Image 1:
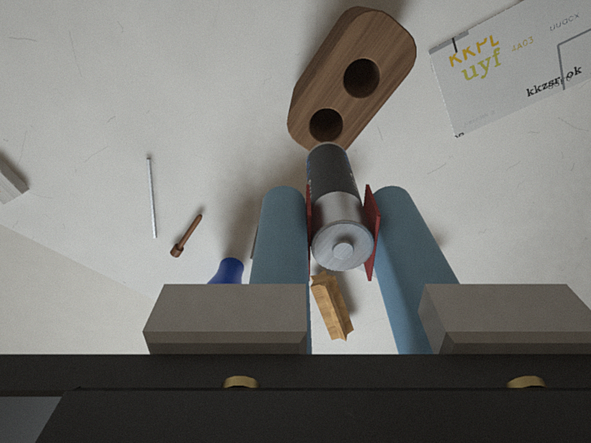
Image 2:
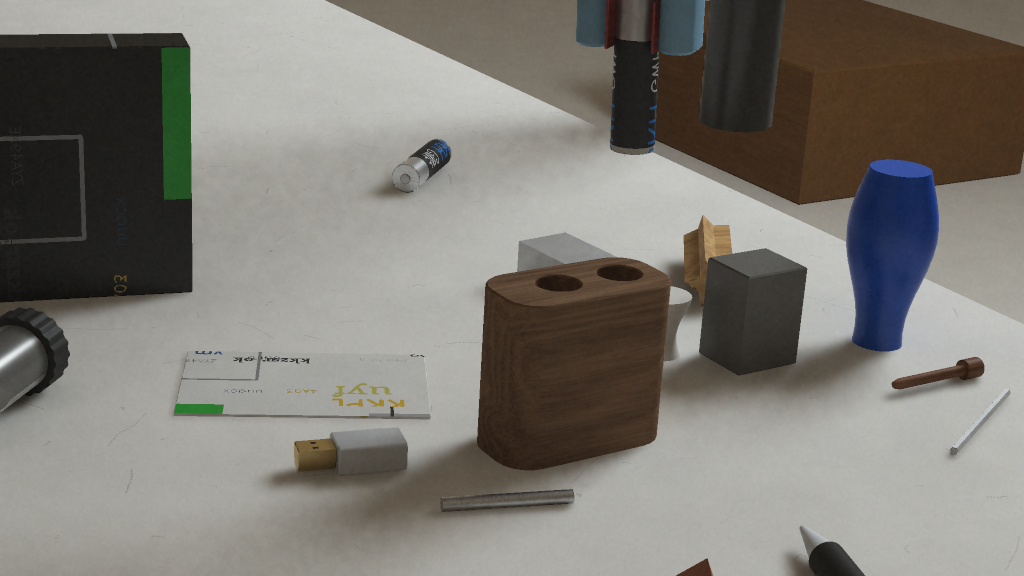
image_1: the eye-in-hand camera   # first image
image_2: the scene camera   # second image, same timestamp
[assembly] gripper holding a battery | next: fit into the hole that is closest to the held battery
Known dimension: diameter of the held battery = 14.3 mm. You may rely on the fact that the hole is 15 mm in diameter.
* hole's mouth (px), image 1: (326, 125)
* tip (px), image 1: (327, 161)
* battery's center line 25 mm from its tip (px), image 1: (333, 195)
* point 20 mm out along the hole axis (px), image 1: (327, 140)
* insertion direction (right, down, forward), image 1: [0.04, -0.54, 0.84]
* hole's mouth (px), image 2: (619, 272)
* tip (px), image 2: (632, 149)
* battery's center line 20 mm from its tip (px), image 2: (635, 88)
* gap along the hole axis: 42.2 mm
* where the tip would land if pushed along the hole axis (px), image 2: (621, 273)
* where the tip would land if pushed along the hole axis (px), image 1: (323, 124)
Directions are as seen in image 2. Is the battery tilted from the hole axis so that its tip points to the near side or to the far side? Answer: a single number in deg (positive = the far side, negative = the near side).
-1
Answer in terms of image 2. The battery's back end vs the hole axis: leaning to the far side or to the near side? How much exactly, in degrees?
1 degree to the far side
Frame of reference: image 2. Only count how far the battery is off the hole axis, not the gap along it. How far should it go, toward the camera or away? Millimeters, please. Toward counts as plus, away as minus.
-0.7 mm
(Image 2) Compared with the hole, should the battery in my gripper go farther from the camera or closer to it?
It should go farther from the camera.
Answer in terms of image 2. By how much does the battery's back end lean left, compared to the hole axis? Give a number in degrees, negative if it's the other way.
+2
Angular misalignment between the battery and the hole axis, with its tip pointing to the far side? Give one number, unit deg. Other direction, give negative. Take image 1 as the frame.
0
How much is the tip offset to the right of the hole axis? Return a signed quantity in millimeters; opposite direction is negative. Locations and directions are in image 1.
-1.0
